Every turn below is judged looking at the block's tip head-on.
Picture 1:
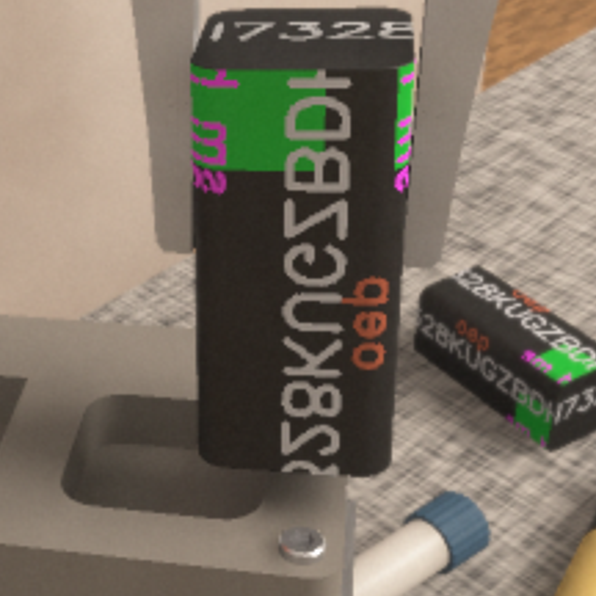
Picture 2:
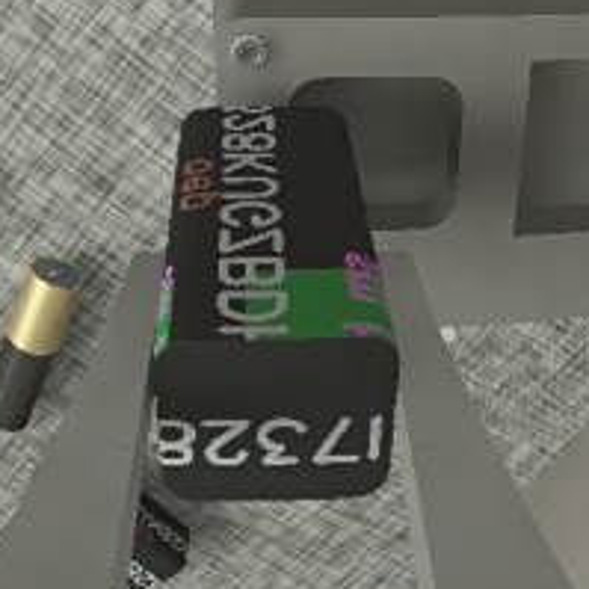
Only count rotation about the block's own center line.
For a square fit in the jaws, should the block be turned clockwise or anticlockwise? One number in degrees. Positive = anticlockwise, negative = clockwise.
0
